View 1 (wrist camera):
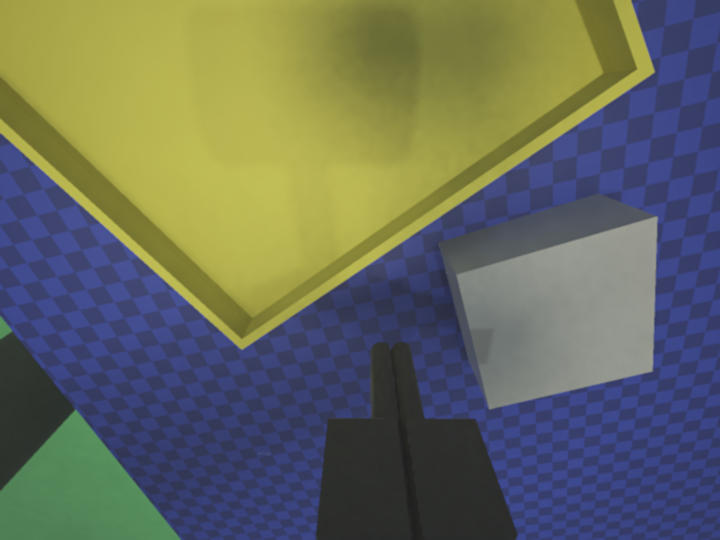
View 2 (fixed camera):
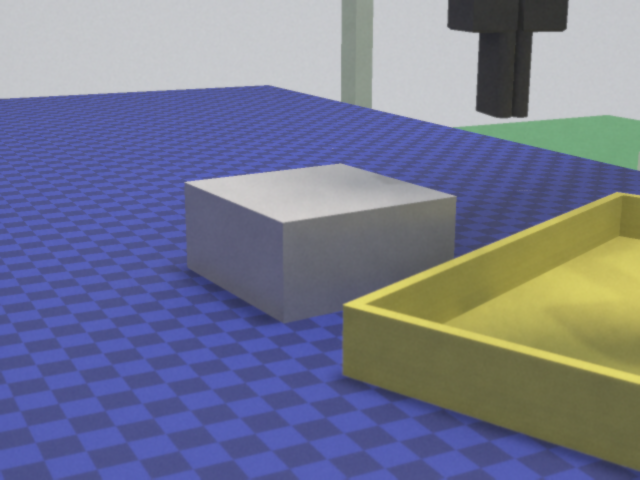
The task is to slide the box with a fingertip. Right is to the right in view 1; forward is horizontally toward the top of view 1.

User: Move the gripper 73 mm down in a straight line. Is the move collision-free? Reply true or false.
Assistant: false
